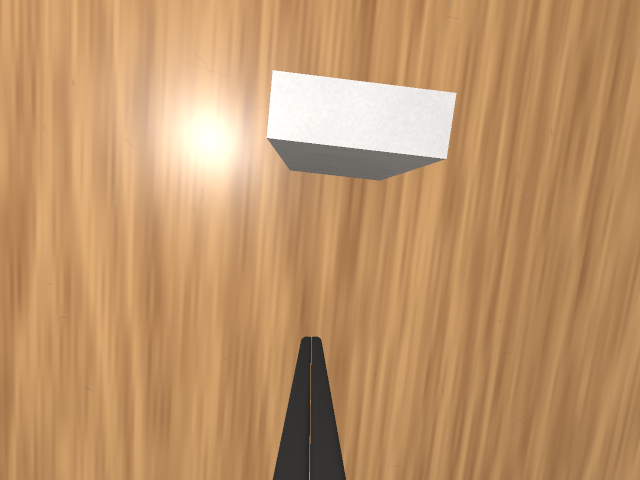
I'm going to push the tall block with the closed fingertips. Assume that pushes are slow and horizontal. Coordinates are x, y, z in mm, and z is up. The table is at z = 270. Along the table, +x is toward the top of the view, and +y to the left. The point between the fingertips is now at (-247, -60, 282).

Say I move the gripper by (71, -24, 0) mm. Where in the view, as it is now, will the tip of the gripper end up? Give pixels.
(375, 160)

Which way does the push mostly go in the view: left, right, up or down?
up

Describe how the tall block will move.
It slides, and turns counterclockwise by about 25° (seen from above).
